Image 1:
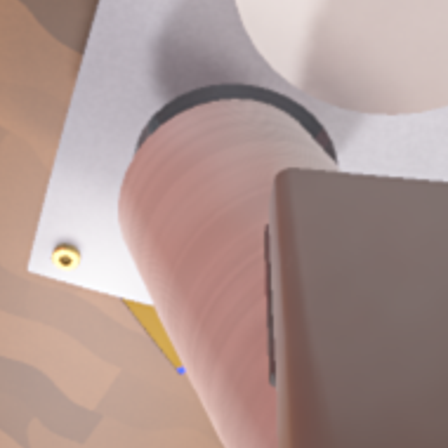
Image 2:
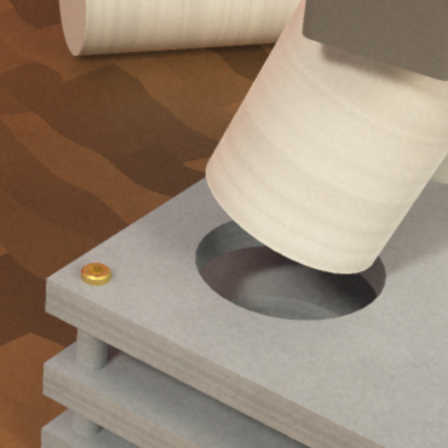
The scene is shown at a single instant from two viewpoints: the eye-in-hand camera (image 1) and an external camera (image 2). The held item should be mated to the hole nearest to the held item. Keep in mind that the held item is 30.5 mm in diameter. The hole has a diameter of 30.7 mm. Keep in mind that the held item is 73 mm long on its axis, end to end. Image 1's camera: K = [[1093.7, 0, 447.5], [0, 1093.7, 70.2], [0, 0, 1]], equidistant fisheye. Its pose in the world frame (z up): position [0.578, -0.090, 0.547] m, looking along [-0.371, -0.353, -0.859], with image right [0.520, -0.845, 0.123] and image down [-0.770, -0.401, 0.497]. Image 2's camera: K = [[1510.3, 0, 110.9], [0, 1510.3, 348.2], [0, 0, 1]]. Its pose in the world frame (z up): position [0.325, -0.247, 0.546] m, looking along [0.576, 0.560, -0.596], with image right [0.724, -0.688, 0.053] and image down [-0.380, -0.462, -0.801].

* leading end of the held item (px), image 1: (223, 200)
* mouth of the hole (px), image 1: (235, 173)
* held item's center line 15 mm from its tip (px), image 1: (258, 252)
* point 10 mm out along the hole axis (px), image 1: (232, 213)
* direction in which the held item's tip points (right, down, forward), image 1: [-0.47, -0.36, 0.81]
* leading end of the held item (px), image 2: (291, 210)
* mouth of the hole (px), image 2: (290, 264)
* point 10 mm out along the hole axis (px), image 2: (298, 211)
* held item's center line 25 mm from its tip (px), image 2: (372, 80)
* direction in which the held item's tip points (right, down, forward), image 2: [-0.42, 0.73, 0.54]
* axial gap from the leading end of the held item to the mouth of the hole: 0.0089 m
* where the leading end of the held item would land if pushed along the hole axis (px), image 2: (284, 257)
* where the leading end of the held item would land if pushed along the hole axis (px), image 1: (225, 163)
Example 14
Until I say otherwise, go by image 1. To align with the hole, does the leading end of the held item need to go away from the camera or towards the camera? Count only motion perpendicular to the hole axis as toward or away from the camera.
away
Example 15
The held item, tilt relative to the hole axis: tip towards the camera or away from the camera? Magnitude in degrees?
away, 10°
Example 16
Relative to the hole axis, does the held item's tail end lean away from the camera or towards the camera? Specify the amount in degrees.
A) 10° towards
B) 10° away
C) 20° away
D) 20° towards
A
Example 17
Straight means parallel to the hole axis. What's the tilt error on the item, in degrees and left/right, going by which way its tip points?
20° left
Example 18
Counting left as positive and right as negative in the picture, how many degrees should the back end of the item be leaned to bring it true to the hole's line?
20°
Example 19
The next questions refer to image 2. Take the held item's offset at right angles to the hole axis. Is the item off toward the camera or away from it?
away
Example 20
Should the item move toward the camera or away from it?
toward
